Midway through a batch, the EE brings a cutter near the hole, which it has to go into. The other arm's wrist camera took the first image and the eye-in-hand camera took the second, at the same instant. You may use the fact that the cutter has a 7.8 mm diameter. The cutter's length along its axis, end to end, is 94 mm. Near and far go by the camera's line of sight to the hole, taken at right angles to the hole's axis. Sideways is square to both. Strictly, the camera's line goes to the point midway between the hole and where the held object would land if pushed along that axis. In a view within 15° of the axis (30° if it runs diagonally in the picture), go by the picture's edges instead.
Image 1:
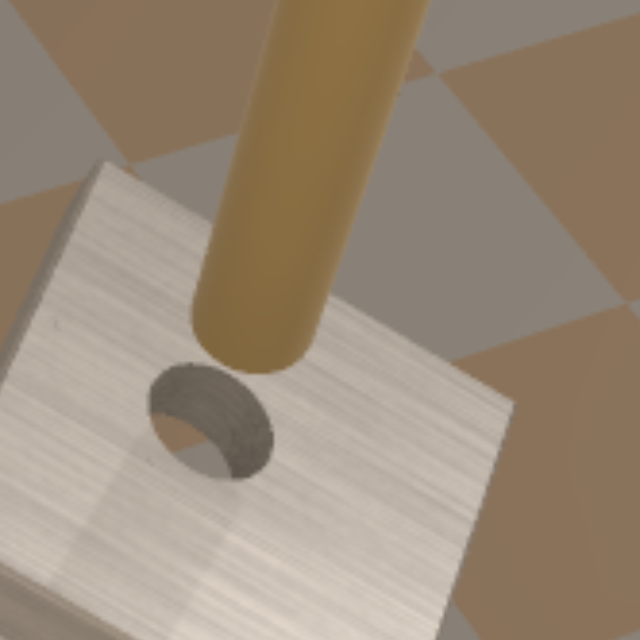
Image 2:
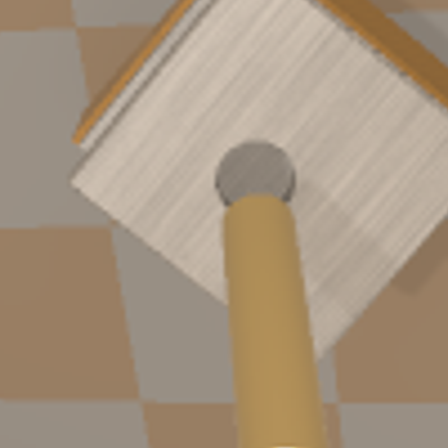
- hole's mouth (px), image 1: (211, 421)
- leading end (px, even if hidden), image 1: (251, 325)
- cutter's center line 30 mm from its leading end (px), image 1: (344, 26)
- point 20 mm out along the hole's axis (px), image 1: (360, 231)
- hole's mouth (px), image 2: (256, 180)
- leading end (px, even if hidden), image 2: (257, 222)
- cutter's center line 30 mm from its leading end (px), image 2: (277, 399)
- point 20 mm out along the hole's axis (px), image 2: (265, 220)
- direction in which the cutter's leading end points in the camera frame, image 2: [-0.02, -0.54, 0.84]
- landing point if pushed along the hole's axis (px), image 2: (253, 201)
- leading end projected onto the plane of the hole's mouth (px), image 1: (178, 420)
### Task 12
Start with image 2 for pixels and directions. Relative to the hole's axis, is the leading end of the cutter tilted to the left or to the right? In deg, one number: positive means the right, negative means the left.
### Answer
-1
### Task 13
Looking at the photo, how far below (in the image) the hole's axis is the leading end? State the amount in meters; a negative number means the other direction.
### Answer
+0.0024
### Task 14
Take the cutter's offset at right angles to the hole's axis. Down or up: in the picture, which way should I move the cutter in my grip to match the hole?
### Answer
up
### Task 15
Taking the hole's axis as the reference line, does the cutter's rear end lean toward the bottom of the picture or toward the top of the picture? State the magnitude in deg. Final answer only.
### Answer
down, 19 deg
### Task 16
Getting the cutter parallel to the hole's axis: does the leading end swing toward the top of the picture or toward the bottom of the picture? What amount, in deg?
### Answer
down, 19 deg
